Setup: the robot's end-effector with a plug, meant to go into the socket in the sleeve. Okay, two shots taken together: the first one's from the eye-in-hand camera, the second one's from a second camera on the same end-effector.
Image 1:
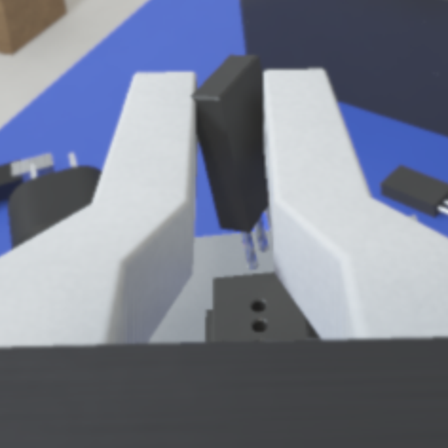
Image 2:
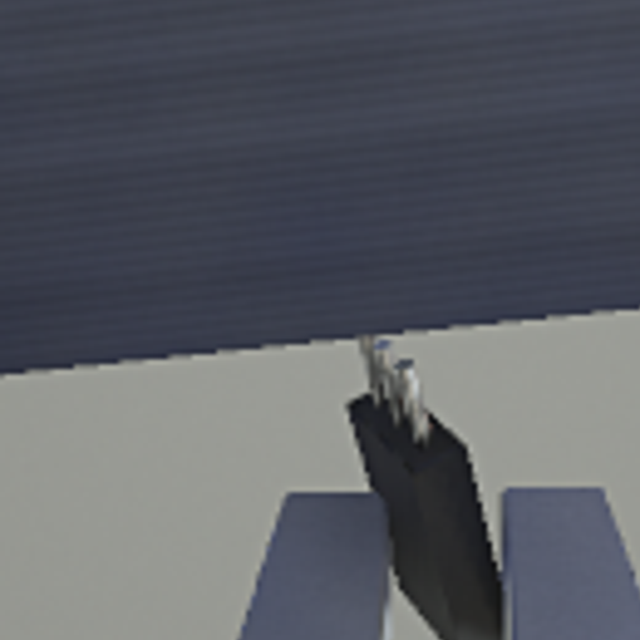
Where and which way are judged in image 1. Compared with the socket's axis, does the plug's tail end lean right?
no
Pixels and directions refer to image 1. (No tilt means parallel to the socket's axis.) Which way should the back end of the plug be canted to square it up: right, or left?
It should be canted right.
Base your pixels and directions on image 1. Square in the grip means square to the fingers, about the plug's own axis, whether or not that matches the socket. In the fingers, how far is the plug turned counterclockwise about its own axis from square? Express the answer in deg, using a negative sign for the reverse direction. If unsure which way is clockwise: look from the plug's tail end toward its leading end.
-27
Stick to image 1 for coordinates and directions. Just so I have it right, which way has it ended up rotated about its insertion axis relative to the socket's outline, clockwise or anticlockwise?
Clockwise
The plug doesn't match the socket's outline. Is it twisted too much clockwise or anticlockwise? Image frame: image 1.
clockwise
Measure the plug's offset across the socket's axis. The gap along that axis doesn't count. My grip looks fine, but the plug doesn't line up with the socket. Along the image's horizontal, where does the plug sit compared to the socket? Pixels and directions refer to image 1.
To the right of it.
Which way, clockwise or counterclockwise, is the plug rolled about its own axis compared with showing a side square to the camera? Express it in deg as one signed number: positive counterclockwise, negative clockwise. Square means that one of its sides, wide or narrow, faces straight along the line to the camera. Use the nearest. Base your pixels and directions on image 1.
-33
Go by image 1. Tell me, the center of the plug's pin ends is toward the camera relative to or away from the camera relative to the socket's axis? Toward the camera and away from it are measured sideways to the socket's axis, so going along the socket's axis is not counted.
away
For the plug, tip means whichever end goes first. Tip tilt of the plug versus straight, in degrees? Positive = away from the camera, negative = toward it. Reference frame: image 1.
-3°
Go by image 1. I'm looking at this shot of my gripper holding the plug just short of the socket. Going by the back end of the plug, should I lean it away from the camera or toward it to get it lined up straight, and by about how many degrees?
Toward the camera, 3°
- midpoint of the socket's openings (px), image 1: (259, 325)
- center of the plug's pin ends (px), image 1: (264, 248)
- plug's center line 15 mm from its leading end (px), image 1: (241, 150)
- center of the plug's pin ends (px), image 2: (382, 344)
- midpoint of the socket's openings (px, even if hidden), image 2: (389, 242)
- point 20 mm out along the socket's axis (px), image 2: (423, 493)
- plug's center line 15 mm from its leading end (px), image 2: (426, 509)
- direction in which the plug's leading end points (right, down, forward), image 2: [-0.20, -0.88, -0.43]
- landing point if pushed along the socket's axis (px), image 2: (365, 225)
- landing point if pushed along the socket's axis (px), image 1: (271, 305)
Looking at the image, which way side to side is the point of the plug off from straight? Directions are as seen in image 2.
Left
